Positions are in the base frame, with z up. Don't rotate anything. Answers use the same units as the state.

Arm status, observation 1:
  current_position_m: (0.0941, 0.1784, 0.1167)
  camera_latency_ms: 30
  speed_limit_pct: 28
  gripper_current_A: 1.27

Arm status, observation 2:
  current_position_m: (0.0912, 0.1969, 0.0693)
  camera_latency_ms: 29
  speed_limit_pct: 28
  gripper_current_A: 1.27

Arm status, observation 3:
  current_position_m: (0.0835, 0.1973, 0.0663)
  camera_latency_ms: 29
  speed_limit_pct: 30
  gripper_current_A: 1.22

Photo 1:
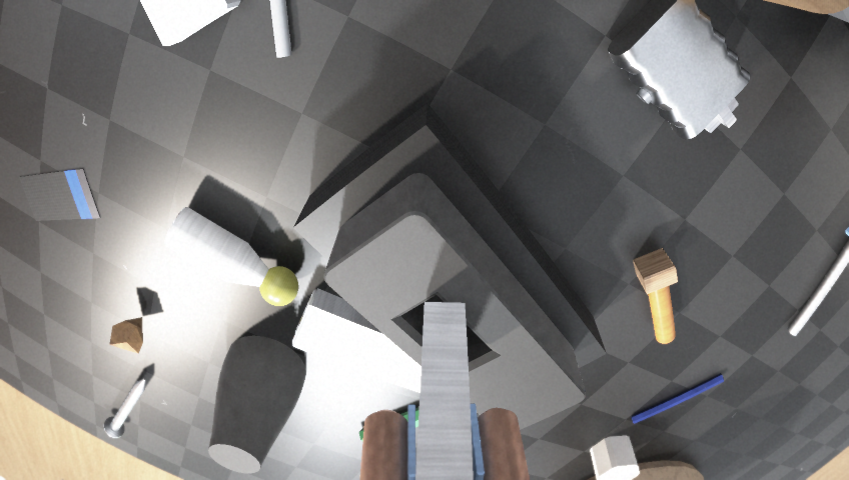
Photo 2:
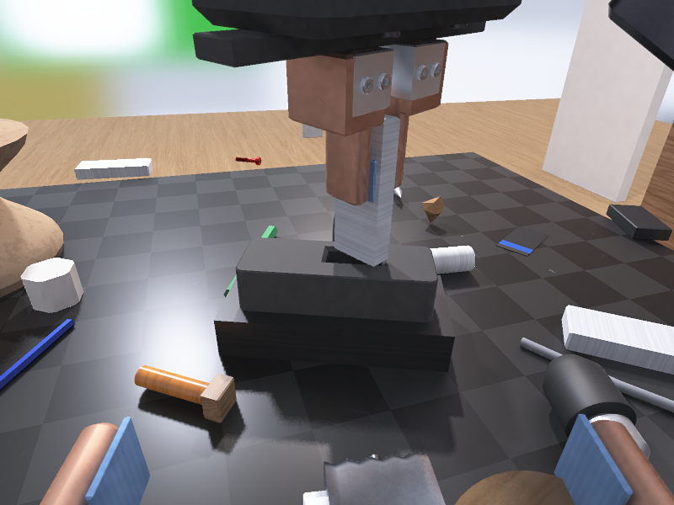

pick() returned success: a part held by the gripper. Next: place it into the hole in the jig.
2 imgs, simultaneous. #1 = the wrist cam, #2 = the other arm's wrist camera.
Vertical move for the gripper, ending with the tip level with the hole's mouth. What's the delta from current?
(0.0000, 0.0000, -0.0004)
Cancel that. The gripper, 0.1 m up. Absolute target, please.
(0.0835, 0.1973, 0.1663)
